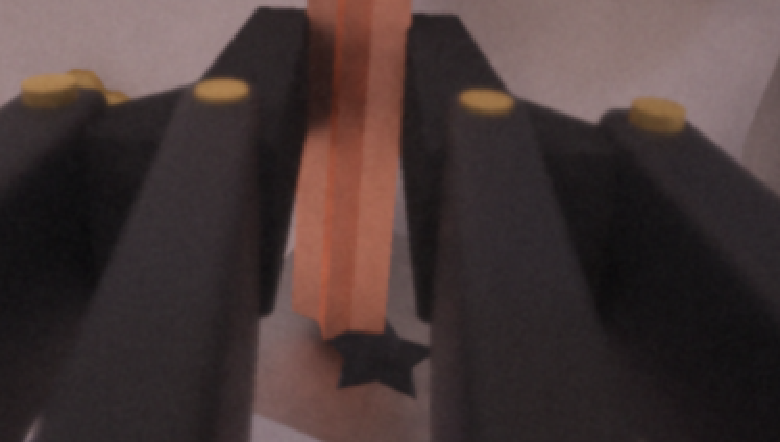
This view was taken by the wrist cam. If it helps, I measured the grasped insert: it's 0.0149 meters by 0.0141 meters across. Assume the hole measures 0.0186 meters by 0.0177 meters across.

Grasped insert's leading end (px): [341, 317]
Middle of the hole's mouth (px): [378, 355]
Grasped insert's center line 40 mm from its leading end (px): [359, 66]
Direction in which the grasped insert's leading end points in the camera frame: [-0.07, 0.96, 0.26]
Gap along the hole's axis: 2.2 mm
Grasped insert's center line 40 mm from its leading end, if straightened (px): [368, 78]
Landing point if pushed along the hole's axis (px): [340, 328]
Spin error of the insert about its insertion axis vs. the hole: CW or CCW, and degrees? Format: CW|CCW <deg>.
CCW 21.5
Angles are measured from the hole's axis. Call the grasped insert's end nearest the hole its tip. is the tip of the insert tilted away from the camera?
no
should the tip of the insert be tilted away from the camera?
yes
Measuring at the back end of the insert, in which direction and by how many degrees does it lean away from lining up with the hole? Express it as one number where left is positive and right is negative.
+2.4°
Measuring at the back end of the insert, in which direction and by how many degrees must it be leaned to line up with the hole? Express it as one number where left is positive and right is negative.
-2.4°
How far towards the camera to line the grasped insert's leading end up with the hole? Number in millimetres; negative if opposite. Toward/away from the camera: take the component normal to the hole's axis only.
4.6
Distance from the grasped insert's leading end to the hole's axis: 7.8 mm
